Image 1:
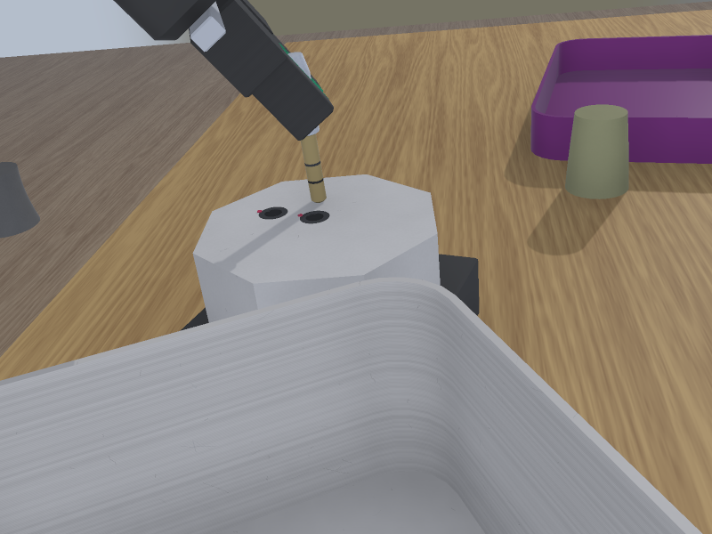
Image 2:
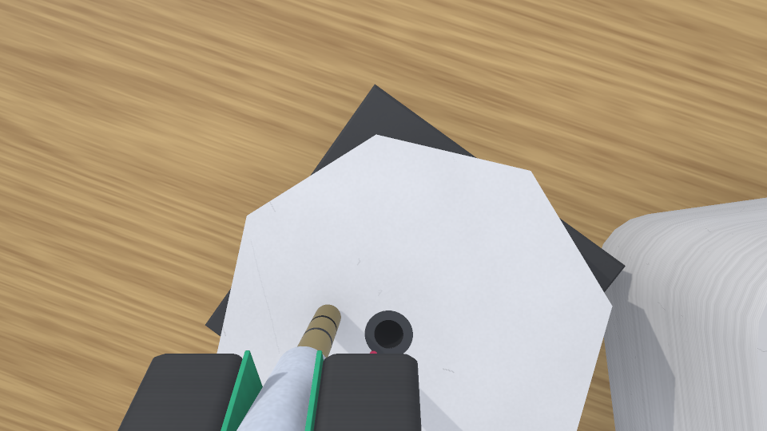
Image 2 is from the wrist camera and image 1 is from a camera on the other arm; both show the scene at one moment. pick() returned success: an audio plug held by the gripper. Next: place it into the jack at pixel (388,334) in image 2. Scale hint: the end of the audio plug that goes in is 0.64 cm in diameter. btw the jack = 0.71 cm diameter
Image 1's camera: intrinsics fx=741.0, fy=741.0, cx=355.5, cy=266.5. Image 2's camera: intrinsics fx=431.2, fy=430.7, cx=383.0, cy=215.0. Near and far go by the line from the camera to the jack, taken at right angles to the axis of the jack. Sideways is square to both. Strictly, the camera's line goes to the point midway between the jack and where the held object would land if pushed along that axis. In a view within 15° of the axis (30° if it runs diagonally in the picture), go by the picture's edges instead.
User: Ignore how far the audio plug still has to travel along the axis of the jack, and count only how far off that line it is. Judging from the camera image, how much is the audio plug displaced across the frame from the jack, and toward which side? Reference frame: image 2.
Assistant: 15.3 mm toward the left

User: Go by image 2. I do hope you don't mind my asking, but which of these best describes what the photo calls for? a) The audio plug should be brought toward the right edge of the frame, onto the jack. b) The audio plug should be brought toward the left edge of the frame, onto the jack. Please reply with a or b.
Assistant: a

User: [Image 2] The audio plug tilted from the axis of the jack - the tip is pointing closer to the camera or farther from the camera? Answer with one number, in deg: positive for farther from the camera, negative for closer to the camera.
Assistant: -1

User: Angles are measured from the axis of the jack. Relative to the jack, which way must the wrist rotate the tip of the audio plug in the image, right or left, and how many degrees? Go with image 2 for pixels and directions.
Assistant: Right, 3 degrees

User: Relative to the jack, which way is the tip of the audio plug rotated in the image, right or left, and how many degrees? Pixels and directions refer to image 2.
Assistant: Left, 3 degrees
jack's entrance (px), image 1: (314, 217)
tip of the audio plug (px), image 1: (319, 200)
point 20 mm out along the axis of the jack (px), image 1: (308, 169)
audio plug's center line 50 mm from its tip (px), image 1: (298, 81)
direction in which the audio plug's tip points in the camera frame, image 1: [0.13, 0.85, 0.52]
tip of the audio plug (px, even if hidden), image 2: (328, 315)
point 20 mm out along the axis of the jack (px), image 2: (383, 368)
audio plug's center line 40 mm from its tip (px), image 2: (290, 403)
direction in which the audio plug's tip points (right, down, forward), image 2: [0.02, -0.10, 0.99]
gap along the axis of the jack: 0.3 mm
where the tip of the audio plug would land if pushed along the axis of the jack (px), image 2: (328, 315)
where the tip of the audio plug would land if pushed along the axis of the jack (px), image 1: (319, 201)
